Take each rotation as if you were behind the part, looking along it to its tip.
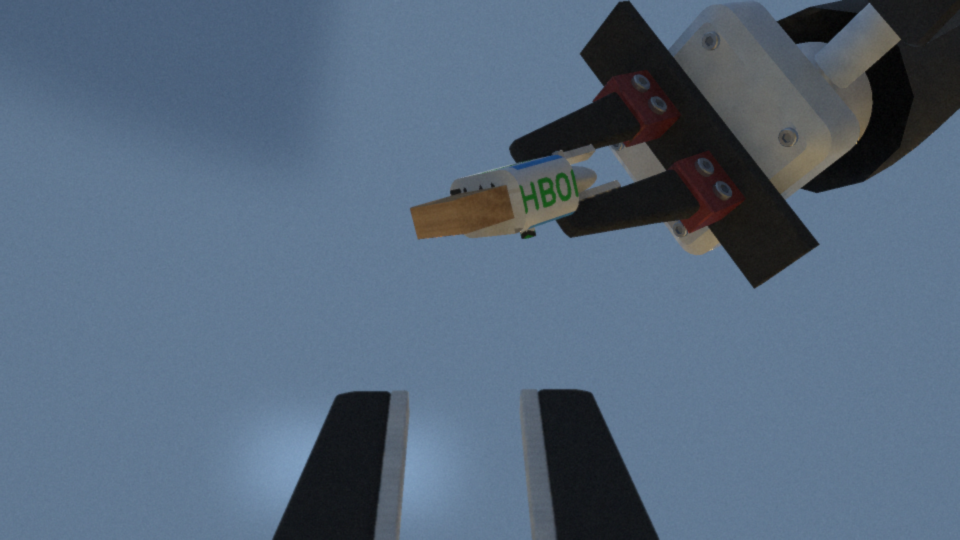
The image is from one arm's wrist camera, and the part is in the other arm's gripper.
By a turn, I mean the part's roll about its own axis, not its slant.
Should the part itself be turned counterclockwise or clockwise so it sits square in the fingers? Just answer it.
Clockwise
